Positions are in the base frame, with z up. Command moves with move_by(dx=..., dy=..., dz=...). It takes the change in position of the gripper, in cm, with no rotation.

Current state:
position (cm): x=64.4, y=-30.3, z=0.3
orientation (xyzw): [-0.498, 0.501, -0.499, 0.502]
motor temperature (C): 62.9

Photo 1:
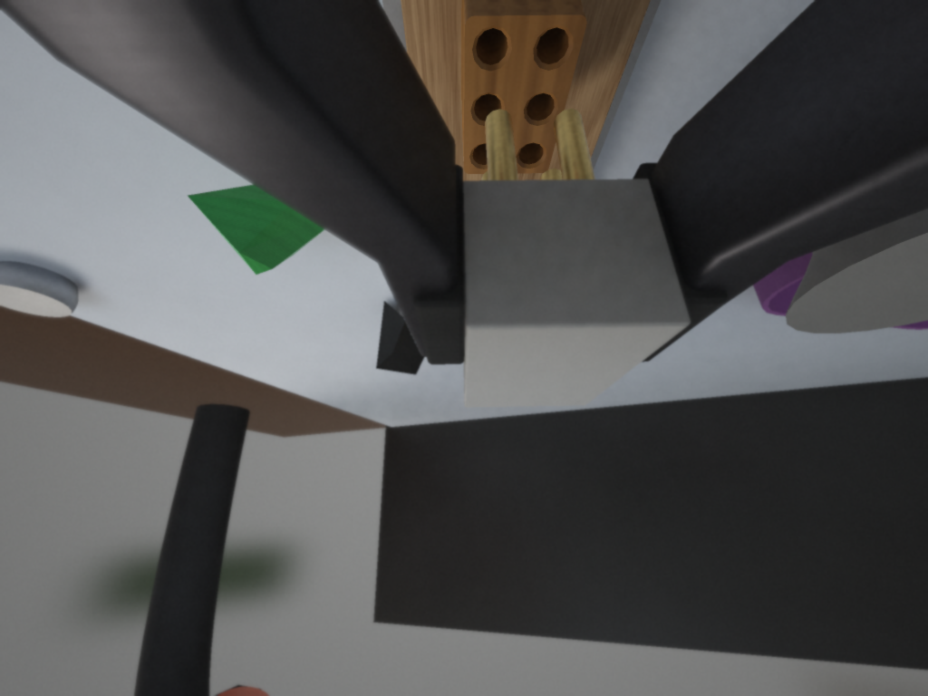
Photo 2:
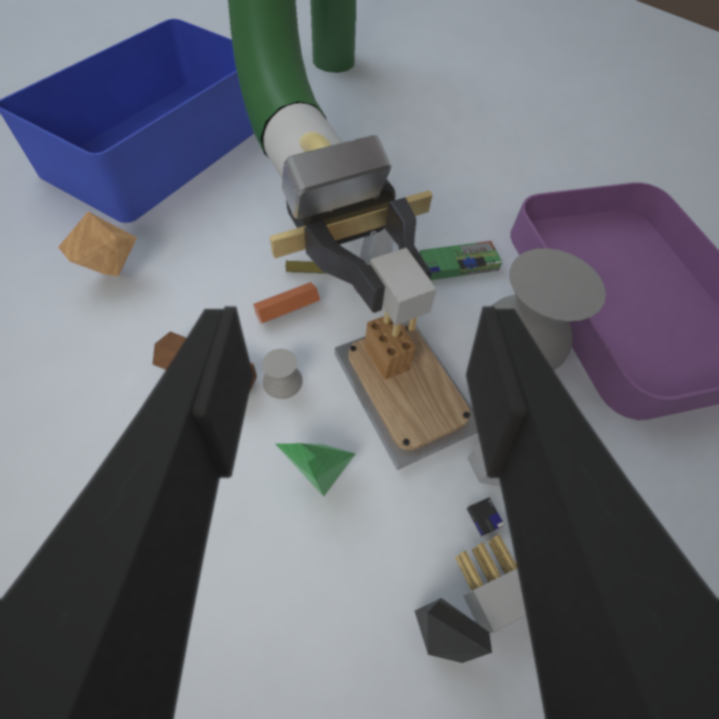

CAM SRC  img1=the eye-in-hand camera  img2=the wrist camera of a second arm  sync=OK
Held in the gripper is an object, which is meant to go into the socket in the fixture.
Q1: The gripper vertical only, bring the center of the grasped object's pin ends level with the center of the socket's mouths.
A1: move_by(dx=0.0, dy=0.0, dz=-2.1)
